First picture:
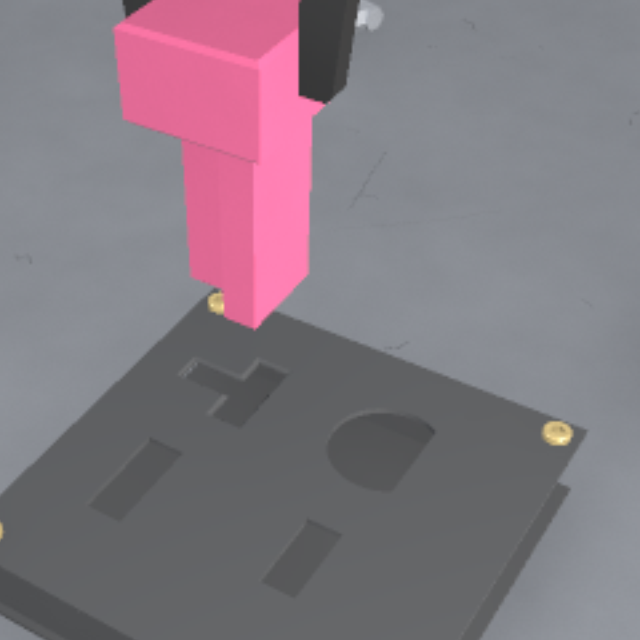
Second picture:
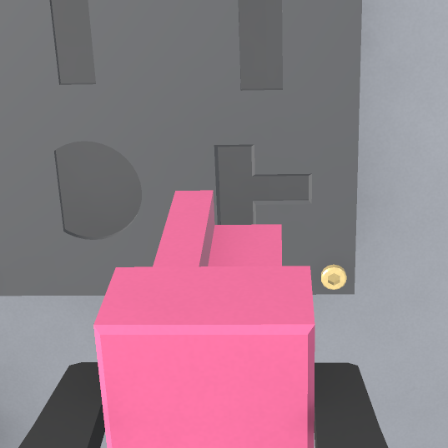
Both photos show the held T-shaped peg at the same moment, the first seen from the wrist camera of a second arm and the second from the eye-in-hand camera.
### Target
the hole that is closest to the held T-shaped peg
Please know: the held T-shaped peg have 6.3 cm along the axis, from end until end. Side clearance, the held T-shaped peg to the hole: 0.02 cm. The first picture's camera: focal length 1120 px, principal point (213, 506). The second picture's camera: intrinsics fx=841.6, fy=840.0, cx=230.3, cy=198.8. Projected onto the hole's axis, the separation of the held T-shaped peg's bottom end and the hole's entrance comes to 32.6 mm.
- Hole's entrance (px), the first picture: (225, 381)
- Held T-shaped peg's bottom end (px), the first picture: (239, 289)
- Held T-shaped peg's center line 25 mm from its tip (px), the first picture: (236, 190)
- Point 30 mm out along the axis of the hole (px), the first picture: (221, 283)
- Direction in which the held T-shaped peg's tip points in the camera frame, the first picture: [0.04, 0.66, 0.75]
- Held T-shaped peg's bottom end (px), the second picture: (230, 235)
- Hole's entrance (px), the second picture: (263, 189)
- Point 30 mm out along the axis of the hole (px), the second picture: (261, 241)
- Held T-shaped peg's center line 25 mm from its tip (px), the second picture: (223, 292)
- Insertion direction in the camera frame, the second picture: [0.05, -0.38, 0.92]
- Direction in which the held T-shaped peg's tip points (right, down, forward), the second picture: [0.05, -0.38, 0.92]
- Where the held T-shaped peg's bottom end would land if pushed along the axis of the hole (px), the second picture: (236, 180)
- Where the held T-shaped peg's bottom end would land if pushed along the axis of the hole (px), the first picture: (242, 397)
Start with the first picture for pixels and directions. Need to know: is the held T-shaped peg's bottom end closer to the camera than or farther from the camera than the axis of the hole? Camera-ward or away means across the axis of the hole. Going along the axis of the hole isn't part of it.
Closer
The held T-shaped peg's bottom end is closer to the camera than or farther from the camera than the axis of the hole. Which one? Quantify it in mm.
5.9 mm closer
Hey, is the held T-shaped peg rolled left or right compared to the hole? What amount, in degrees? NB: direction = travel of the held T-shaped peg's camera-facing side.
0°
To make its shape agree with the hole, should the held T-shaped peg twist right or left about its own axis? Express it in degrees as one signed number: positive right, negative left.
0
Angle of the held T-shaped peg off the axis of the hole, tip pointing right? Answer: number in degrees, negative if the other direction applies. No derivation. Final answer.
0
